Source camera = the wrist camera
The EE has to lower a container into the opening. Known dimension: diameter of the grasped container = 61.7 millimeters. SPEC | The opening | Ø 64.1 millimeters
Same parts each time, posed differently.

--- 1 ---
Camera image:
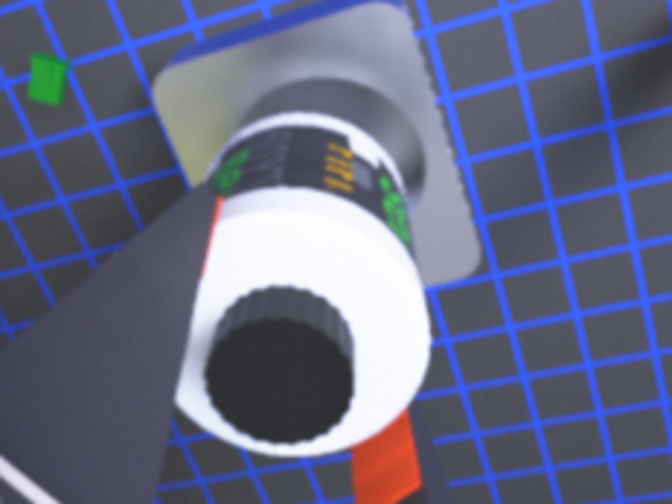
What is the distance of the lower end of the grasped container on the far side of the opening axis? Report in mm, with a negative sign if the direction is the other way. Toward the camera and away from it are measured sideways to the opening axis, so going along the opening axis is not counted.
5
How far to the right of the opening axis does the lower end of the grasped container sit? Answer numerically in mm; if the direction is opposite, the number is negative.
-6
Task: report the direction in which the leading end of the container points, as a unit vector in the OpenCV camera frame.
[0.08, -0.29, 0.95]

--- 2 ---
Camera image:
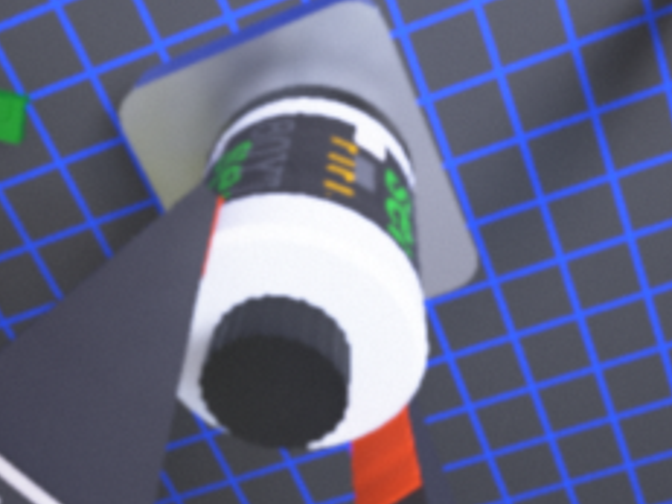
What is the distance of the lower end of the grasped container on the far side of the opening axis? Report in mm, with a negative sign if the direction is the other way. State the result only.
0
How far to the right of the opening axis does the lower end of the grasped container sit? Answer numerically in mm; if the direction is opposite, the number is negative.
0
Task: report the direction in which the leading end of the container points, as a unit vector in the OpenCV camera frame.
[0.12, -0.39, 0.91]

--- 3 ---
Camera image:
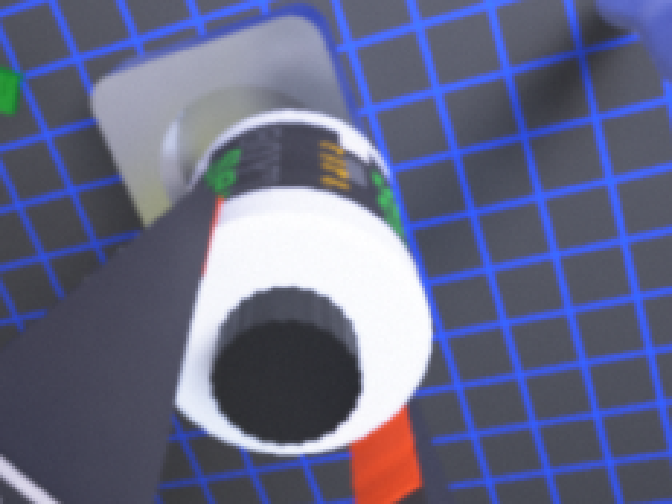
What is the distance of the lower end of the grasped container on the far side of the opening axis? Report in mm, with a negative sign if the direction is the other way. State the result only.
-9
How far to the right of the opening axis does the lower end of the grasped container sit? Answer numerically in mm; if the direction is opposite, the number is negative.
16
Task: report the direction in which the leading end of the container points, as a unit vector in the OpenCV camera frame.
[0.02, -0.31, 0.95]

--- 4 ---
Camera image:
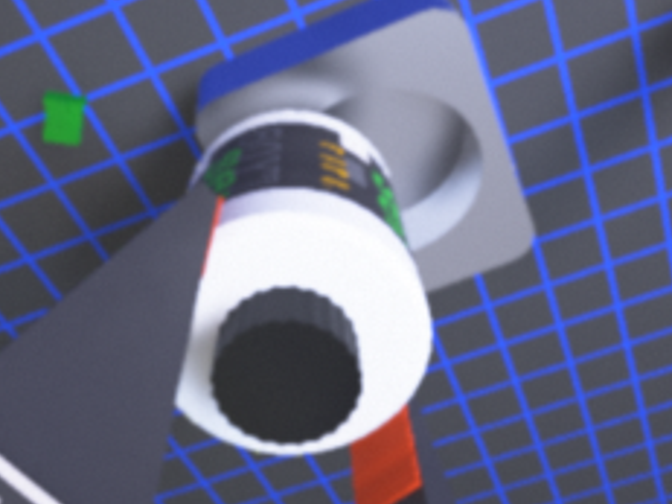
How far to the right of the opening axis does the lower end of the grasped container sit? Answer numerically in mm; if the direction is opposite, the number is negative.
-29
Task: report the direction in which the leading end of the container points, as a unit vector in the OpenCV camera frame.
[0.02, -0.31, 0.95]

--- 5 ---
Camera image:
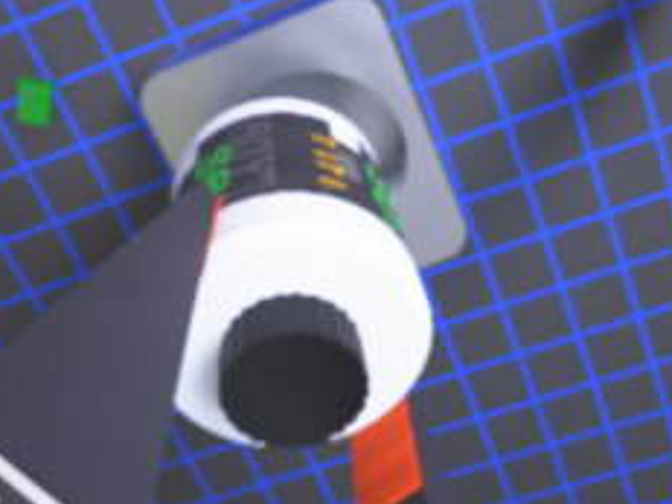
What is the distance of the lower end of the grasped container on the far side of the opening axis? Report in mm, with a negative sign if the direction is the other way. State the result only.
-2
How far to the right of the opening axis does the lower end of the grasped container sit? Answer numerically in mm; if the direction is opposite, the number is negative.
-11
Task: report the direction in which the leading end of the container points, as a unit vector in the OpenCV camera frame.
[-0.06, -0.39, 0.92]

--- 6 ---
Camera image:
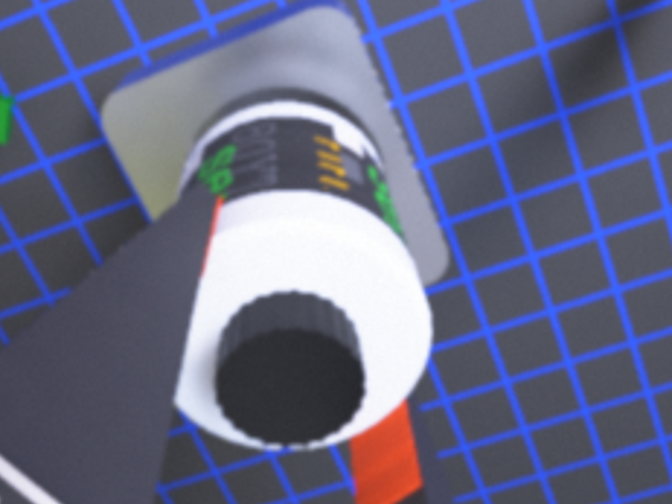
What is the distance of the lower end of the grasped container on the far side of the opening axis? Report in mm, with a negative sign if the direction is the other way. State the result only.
-1
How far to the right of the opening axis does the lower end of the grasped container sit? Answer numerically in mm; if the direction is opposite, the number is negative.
0
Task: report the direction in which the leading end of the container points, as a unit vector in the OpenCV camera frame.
[-0.03, -0.36, 0.93]

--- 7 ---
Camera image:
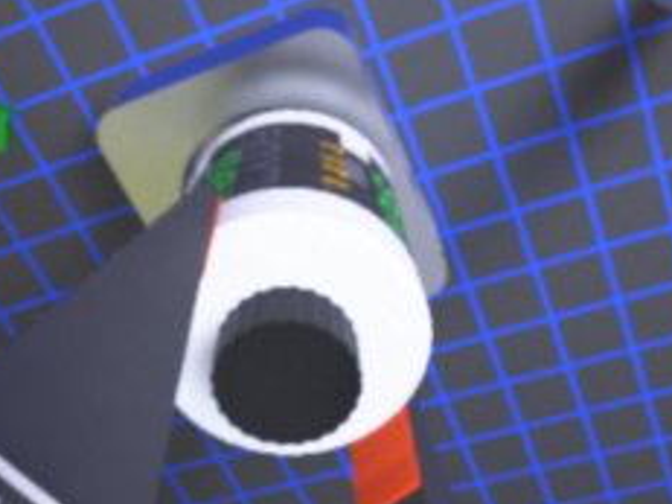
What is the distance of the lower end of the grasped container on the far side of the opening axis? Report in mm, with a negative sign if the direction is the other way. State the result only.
-3
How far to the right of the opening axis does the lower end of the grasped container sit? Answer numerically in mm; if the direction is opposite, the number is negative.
3
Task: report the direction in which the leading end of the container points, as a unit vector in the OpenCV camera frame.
[0.02, -0.31, 0.95]

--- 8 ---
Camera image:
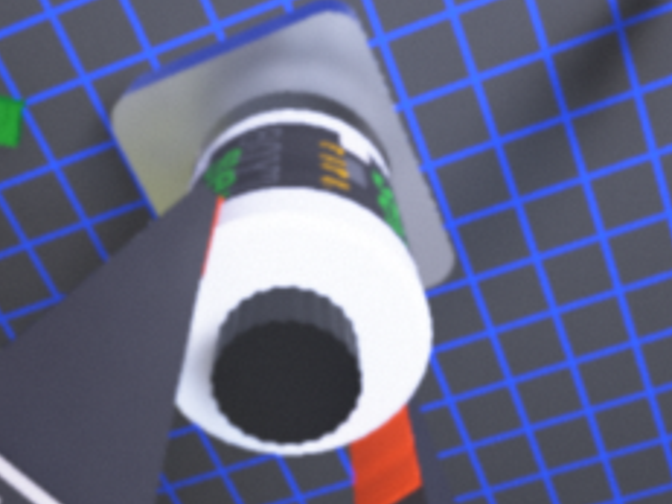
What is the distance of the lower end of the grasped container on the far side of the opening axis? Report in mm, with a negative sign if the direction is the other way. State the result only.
0
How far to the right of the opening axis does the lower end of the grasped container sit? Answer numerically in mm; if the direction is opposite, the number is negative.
0
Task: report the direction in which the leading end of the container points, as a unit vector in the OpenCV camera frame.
[0.02, -0.31, 0.95]
